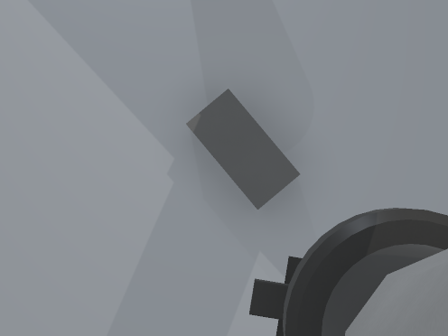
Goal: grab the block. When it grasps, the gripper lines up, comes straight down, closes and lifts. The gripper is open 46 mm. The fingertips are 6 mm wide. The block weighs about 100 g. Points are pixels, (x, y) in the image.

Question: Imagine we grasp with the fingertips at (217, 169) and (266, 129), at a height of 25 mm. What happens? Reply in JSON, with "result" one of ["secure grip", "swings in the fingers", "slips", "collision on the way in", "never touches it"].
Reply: {"result": "secure grip"}
